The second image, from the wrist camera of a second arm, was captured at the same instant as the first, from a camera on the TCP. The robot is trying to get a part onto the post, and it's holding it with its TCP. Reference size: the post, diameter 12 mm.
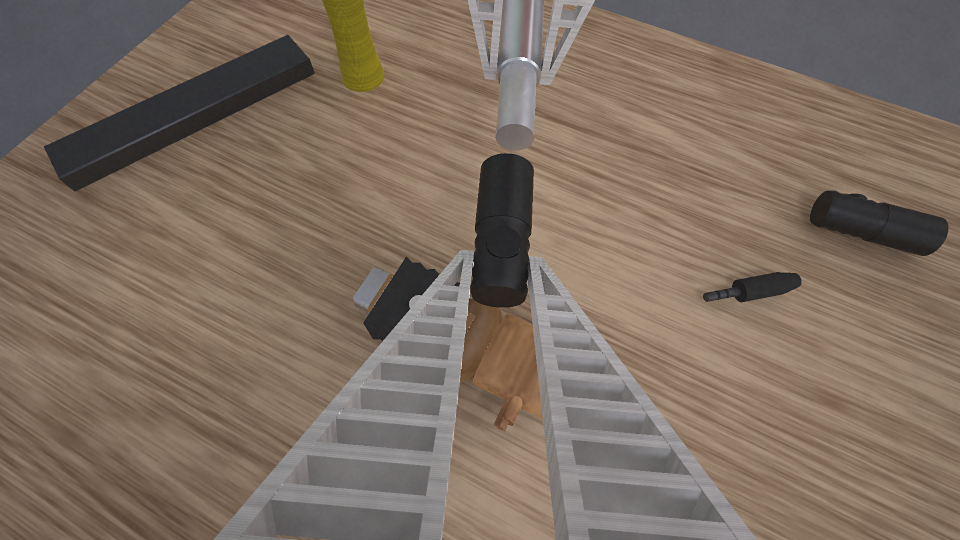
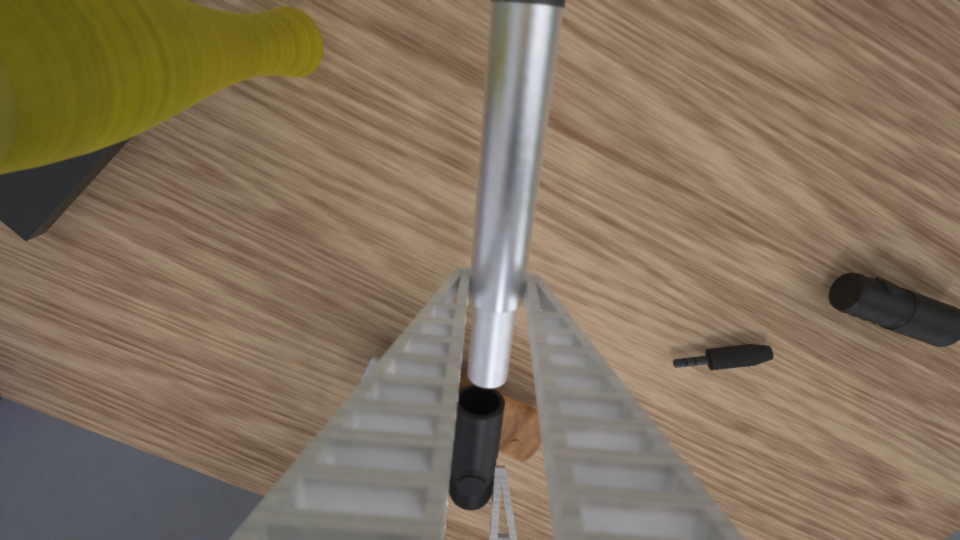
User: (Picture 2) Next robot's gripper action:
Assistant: Move the part 1.6 mm to the right and 1.4 mm toward the viewer. Then slide it straight on.
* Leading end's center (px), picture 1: [507, 170]
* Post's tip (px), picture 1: [514, 137]
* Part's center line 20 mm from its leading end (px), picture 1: [503, 226]
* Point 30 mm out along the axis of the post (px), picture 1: [509, 219]
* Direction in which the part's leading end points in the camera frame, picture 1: [0.08, -0.89, 0.44]
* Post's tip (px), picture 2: [487, 374]
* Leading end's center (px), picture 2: [479, 400]
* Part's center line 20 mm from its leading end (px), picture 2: [474, 447]
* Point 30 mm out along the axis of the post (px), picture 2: [479, 447]
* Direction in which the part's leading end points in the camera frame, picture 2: [0.08, -0.89, -0.45]
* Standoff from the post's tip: 11.6 mm
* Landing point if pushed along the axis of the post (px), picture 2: [482, 371]
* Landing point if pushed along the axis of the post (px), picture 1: [509, 140]
